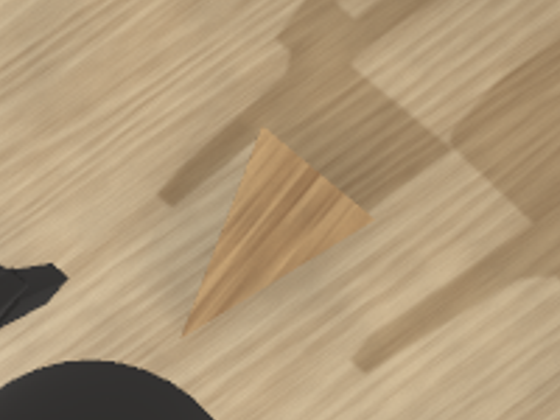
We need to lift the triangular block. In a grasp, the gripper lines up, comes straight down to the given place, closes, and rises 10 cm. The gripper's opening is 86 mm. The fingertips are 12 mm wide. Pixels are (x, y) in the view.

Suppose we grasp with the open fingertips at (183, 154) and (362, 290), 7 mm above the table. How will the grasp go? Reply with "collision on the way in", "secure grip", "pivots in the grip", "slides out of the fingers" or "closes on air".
secure grip
